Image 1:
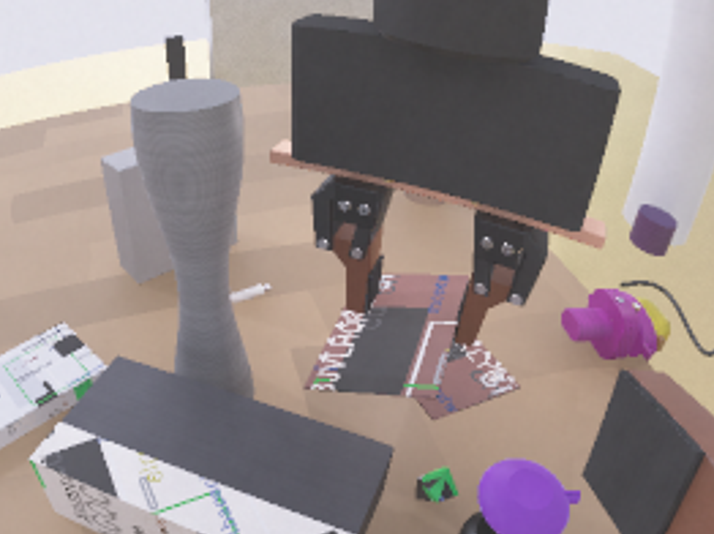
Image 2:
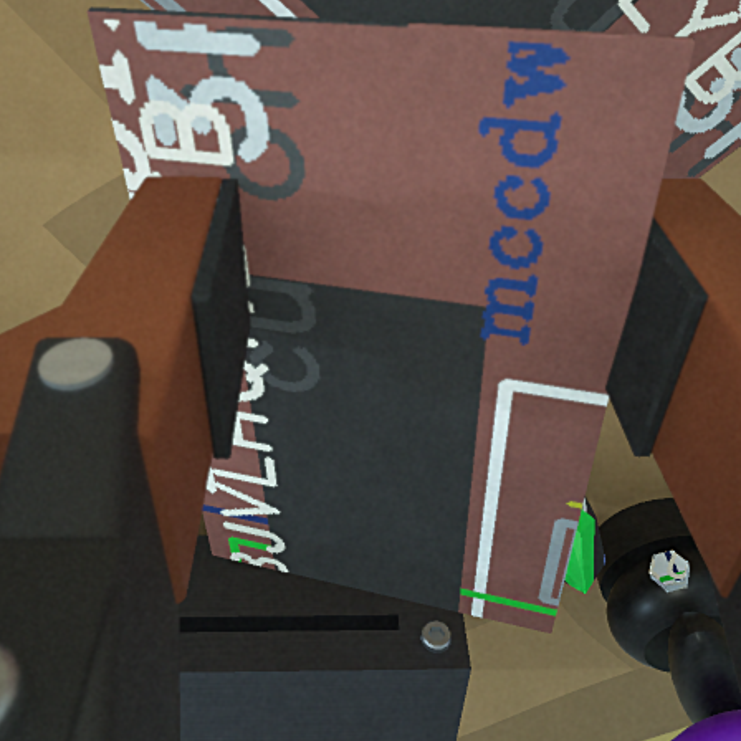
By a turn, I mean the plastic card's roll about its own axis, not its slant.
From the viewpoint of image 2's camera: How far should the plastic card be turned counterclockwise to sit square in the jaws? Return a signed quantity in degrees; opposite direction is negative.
16
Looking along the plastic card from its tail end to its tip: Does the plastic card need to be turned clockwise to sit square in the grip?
No
